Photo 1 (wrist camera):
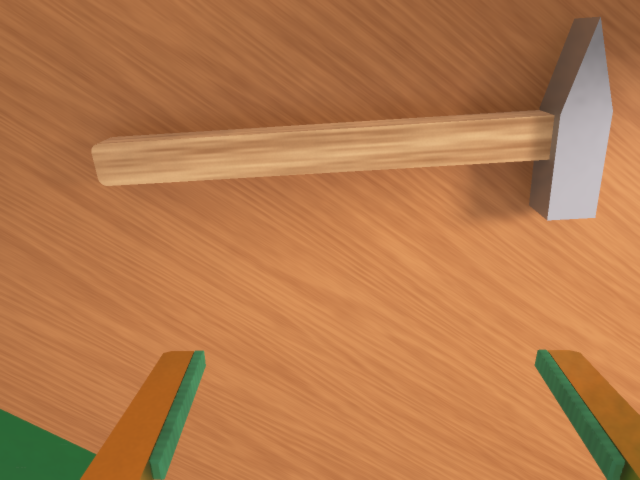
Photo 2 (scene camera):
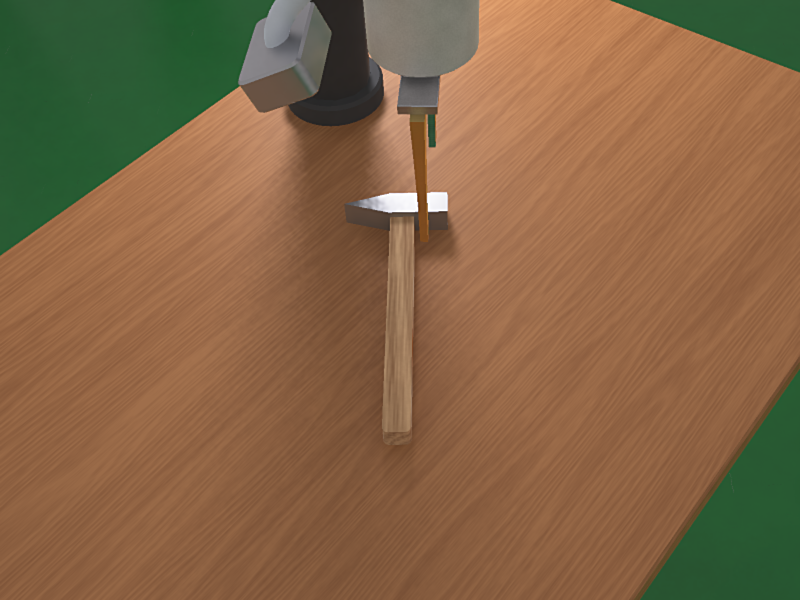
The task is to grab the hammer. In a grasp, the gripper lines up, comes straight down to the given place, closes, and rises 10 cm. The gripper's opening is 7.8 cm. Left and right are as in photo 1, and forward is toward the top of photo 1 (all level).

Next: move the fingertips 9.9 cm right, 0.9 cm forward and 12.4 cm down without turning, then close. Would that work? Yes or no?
Yes

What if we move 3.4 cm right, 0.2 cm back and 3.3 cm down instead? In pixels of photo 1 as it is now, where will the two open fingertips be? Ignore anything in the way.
(344, 296) and (604, 295)

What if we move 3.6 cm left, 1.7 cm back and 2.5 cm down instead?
(110, 353) and (369, 352)

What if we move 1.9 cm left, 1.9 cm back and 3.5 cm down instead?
(176, 337) and (420, 337)

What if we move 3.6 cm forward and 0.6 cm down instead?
(197, 203) and (552, 201)
